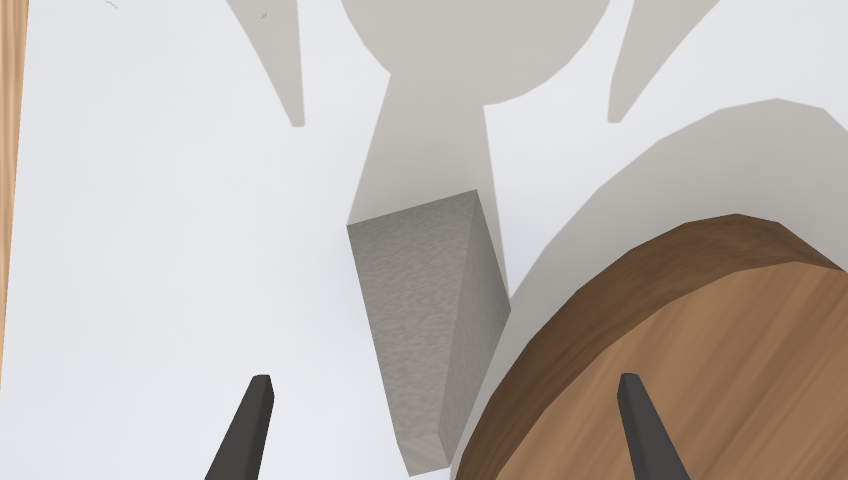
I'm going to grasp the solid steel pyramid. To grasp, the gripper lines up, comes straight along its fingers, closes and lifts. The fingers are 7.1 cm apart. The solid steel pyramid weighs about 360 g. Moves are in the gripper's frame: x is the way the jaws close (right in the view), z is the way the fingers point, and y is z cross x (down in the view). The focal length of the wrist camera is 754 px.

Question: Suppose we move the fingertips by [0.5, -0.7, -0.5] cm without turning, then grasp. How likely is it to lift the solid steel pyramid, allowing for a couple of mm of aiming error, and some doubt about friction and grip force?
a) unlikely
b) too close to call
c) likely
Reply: c

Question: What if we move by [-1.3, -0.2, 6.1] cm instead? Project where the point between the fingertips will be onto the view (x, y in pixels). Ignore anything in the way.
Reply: [393, 200]

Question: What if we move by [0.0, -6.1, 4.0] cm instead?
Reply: [441, 23]

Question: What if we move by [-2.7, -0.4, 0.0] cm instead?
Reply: [311, 373]

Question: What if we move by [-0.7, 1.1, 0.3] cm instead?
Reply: [412, 409]
